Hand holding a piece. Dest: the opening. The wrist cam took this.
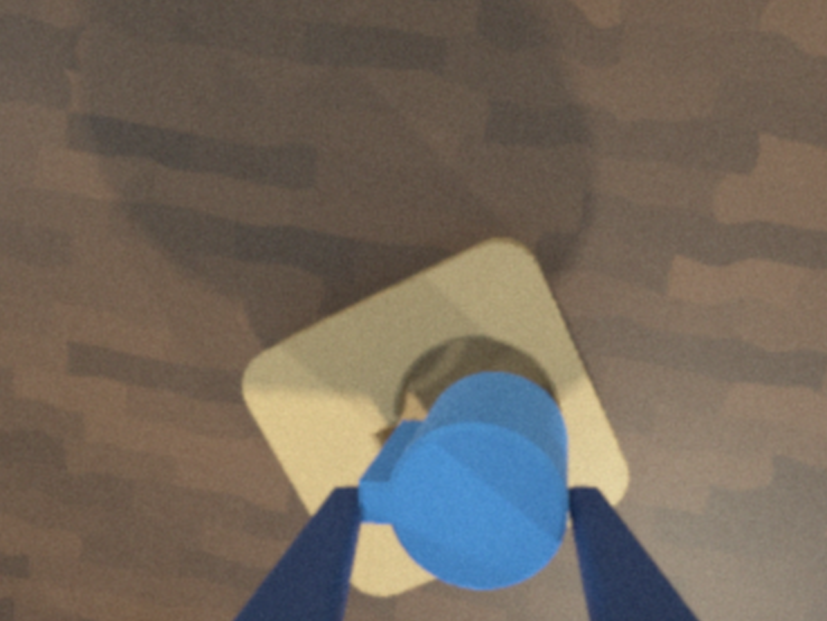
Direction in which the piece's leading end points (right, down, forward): [0.14, -0.28, 0.95]
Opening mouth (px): (476, 418)
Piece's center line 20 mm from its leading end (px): (486, 474)
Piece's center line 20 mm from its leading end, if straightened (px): (493, 473)
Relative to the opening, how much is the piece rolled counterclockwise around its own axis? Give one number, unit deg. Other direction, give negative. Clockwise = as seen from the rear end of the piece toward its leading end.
-26
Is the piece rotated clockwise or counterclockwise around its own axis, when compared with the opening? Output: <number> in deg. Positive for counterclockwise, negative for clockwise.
-26
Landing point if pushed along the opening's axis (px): (496, 436)
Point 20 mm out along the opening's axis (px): (470, 449)
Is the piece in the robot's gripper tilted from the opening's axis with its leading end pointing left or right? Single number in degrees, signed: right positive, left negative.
4
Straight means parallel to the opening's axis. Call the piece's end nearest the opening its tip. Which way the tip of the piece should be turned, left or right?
It should be turned to the left.
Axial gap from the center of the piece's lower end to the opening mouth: 1.6 mm
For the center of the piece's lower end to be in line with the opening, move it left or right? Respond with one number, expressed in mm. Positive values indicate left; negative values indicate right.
5.0
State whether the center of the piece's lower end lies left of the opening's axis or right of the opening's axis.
Right
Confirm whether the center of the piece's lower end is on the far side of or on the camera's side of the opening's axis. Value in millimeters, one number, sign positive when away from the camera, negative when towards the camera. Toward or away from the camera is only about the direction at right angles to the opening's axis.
3.7
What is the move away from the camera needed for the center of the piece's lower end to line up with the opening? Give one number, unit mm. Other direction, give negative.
-3.7
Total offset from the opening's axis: 6.3 mm
